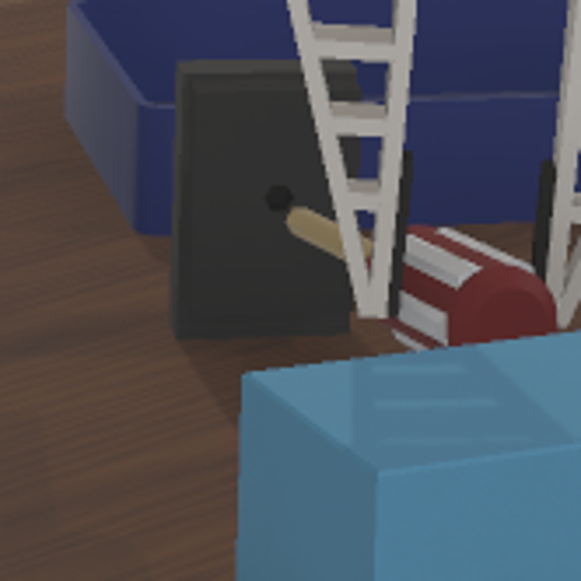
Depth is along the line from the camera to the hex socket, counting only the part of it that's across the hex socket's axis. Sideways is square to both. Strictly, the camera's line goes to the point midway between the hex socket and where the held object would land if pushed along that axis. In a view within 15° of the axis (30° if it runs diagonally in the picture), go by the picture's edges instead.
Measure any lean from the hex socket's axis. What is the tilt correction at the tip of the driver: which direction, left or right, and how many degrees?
Right, 10°
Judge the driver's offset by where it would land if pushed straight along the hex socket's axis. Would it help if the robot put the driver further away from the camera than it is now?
Yes
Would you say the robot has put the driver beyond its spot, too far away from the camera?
No
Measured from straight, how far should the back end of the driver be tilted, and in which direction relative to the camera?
2°, away from the camera
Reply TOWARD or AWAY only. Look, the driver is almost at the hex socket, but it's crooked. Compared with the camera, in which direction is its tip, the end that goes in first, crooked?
AWAY
